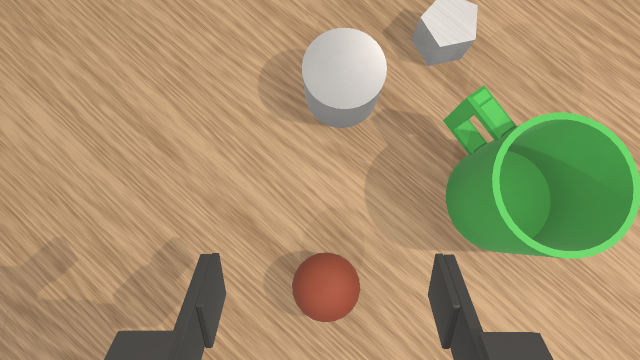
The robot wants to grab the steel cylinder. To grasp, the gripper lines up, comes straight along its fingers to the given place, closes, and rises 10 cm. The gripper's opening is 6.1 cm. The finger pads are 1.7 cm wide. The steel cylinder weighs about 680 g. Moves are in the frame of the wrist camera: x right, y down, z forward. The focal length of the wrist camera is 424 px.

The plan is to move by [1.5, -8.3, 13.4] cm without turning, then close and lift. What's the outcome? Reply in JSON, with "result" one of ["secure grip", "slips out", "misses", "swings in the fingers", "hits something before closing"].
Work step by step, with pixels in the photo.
Open fingertips: [297, 89] and [397, 89]
Their height above the table: 3.5 cm
Way in: clear.
The fingers overlap it by 1.6 cm from their tips.
Width at the pads: 4.9 cm
Once gripped, the pads press on it about 15° from head-on.
Weight: about 680 g
Center of mass: [342, 81]
The pads can hold that.
Answer: {"result": "secure grip"}

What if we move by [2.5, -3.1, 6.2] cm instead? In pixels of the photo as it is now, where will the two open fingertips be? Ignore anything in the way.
[311, 171] and [450, 171]

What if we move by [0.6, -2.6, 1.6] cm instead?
[251, 186] and [434, 186]

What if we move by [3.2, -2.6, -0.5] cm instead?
[333, 186] and [550, 186]

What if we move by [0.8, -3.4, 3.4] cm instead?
[266, 162] and [429, 162]
